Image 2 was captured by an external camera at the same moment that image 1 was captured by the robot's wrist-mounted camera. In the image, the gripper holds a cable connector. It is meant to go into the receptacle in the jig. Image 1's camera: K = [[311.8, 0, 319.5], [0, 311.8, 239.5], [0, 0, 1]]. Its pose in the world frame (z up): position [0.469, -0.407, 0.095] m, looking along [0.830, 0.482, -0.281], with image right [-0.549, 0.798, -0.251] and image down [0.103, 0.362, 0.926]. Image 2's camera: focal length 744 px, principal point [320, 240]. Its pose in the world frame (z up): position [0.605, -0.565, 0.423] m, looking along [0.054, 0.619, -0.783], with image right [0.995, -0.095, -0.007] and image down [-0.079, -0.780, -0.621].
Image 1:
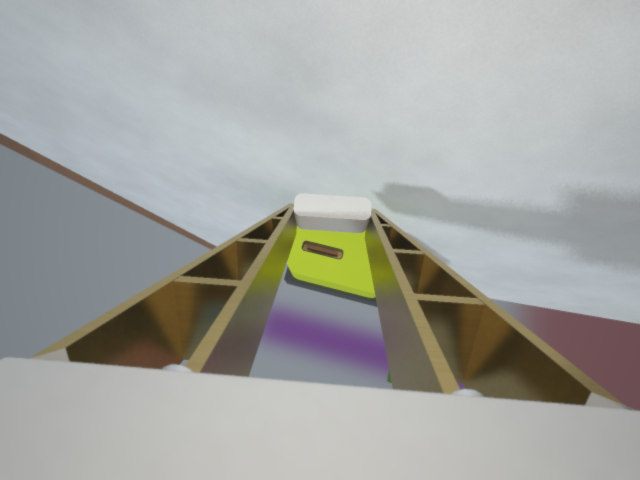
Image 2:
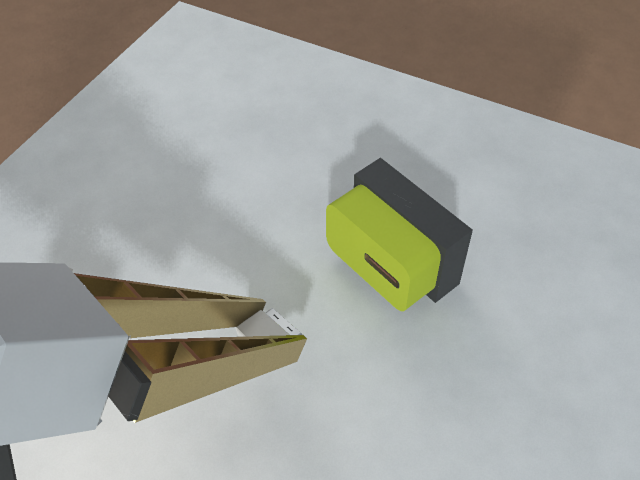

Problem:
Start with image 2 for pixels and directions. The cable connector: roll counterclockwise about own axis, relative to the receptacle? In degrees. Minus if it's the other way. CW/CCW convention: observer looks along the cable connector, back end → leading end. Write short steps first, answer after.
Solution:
Across its leading end, its midline runs from [272, 310] to [303, 337]
Matched to the receptacle, that would run from [271, 307] to [303, 340]
So it's rolled about 10° counterclockwise
Final answer: 10
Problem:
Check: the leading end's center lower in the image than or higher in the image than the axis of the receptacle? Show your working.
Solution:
Leading end at [287, 323], receptacle at [381, 270]
Gap along the axis ≈ 72.8 mm
Pushed straight in, it lands at [375, 260]
Its miss has a component of 11.9 px up in the image
Scale that way ≈ 1.55 px/mm
Offset = 11.9 / 1.55 = 7.7 mm
Final answer: higher
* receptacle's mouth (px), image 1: [322, 249]
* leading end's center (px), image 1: [331, 225]
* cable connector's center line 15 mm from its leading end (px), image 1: [331, 215]
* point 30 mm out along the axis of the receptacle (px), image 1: [322, 238]
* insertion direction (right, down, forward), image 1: [0.01, 0.29, 0.96]
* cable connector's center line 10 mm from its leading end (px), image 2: [274, 332]
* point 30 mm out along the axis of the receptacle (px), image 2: [347, 296]
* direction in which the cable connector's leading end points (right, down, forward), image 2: [0.76, -0.51, 0.40]
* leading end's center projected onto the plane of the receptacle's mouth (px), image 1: [328, 257]
